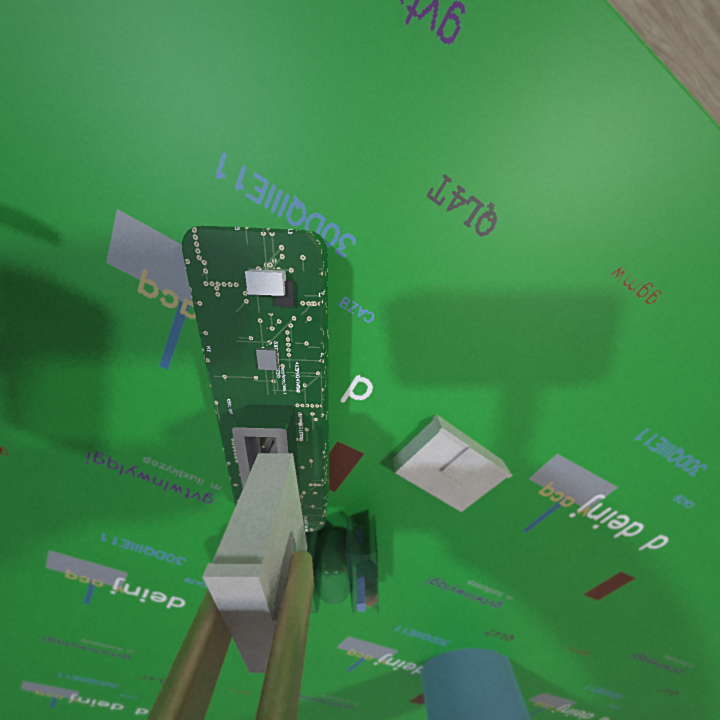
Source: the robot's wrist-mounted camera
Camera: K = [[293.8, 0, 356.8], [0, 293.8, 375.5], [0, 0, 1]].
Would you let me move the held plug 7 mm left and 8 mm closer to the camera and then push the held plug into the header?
No. That move goes the wrong way. Tilt the held plug's back end 3° closer to the camera, pivoting on its leading end. Roll it 3° clockwise, as seen from its back end. Shift the held plug 7 mm left and 8 mm farther from the camera. Then push it straight in.

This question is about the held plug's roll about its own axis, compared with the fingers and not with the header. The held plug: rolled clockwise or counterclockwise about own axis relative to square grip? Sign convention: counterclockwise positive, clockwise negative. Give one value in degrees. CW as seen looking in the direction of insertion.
0

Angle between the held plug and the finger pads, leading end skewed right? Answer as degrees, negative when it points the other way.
1
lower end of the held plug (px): [285, 504]
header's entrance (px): [266, 486]
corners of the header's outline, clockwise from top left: [244, 436], [276, 437], [285, 528], [259, 528]
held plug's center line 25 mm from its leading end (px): [258, 611]
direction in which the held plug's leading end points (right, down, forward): [0.01, -0.49, 0.87]
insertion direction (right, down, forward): [0.00, -0.44, 0.90]
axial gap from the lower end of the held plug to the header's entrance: 11 mm
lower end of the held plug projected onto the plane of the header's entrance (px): [293, 475]
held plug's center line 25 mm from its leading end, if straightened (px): [259, 608]
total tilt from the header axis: 3°
